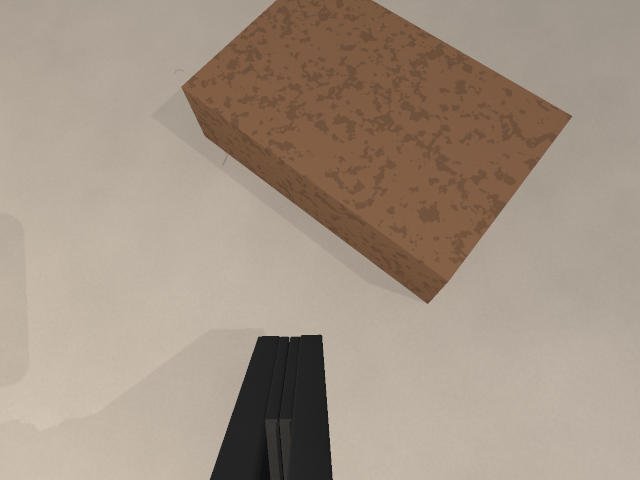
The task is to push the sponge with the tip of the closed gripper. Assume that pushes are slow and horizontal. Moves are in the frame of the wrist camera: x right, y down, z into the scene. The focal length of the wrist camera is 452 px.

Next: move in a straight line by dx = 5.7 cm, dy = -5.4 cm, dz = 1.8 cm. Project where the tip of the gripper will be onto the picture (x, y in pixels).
(495, 160)

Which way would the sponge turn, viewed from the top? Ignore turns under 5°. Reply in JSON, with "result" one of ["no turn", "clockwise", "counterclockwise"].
{"result": "counterclockwise"}
